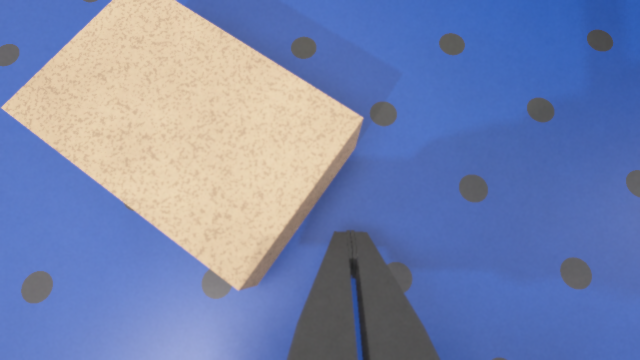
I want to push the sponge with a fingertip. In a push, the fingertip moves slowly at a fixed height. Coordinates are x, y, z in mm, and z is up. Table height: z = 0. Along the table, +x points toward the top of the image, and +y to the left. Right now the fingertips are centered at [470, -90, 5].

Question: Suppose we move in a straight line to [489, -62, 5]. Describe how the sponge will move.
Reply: It slides along with almost no turn.

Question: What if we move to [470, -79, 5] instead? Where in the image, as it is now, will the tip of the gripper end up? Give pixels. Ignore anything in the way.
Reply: [320, 240]
